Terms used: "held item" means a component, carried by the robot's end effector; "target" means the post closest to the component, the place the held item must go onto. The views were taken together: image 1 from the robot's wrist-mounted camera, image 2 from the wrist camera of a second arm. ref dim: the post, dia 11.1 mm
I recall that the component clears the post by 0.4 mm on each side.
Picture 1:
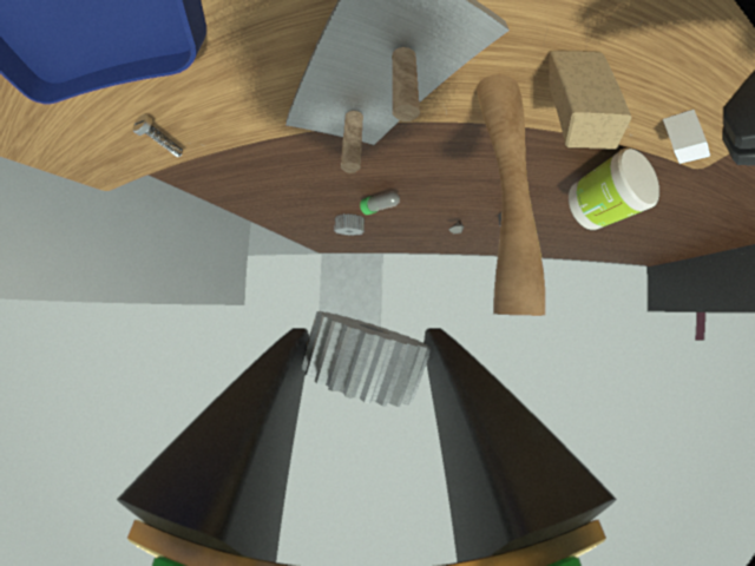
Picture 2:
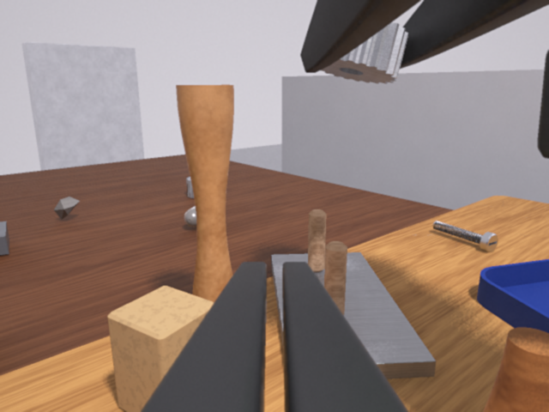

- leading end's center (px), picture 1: [374, 329]
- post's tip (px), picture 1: [406, 116]
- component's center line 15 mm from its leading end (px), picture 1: [361, 367]
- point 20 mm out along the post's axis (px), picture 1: [406, 158]
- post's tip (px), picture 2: [336, 243]
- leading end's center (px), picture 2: [351, 71]
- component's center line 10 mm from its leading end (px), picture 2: [356, 50]
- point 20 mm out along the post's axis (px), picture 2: [337, 205]
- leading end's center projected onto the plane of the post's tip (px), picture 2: [344, 236]
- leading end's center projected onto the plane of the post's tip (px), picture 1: [380, 124]
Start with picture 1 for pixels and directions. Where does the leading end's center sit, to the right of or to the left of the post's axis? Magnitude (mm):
10 mm left
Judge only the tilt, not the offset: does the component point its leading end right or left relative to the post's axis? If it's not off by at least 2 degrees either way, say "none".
right
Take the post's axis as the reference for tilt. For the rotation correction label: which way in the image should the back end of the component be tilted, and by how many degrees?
Right, 15.2°
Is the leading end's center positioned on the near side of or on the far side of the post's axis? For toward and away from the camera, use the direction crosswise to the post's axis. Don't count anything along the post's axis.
far side
